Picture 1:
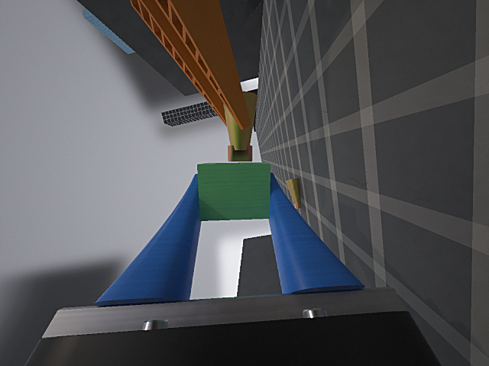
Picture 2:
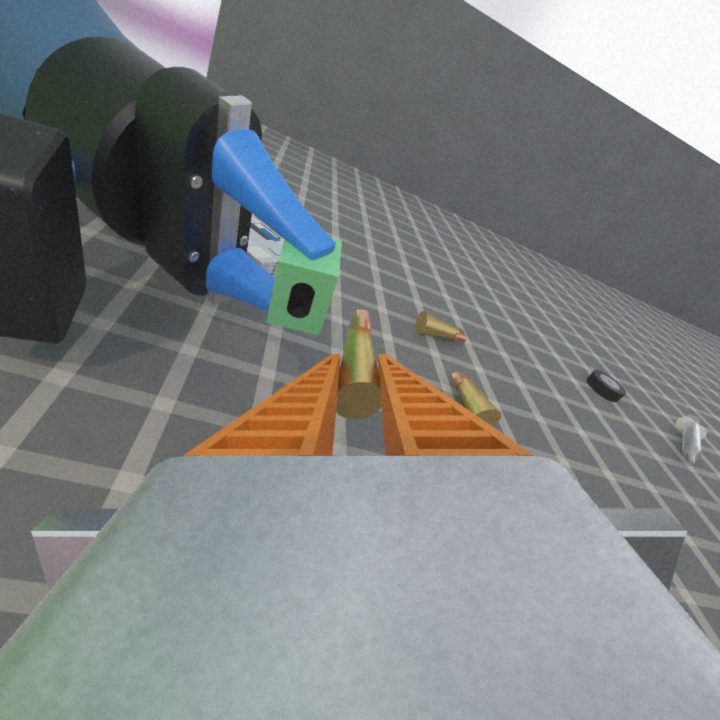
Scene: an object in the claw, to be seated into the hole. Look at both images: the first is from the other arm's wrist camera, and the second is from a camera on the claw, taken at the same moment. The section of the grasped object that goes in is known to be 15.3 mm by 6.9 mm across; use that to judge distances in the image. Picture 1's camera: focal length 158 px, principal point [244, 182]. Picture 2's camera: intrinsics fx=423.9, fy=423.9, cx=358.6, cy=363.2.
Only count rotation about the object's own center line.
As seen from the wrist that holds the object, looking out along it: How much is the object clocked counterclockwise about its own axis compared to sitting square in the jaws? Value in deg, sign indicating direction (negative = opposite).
-17
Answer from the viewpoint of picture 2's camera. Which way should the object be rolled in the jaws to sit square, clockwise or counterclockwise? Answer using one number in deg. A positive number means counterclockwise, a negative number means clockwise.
17
